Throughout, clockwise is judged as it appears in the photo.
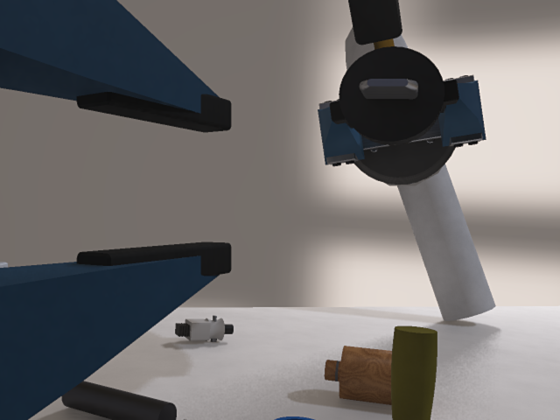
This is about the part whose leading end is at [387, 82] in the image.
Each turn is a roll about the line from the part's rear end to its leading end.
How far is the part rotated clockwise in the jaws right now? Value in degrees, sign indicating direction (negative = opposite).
11
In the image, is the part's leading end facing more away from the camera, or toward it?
toward
